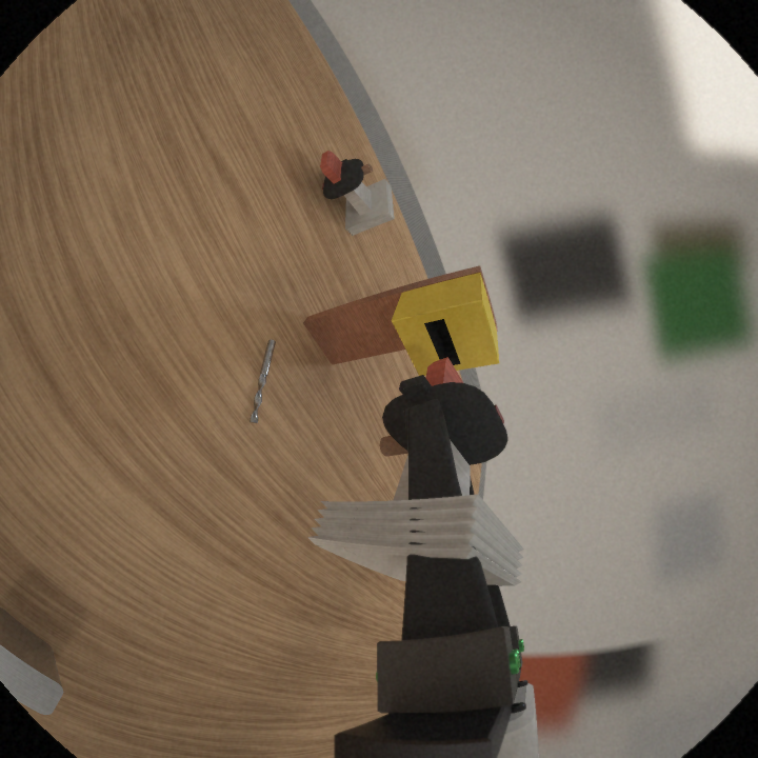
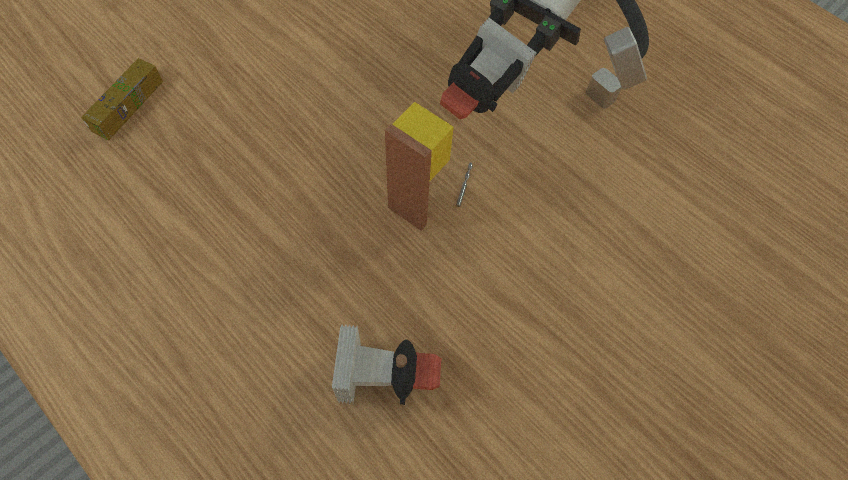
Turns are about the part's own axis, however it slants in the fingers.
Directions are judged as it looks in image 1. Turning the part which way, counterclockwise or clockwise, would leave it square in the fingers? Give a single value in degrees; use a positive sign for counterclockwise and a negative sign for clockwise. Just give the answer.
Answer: -9
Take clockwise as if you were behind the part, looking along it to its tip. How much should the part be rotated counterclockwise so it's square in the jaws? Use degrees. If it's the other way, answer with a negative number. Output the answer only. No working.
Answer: -9
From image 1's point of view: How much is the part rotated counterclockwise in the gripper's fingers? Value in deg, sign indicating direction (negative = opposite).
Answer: 9
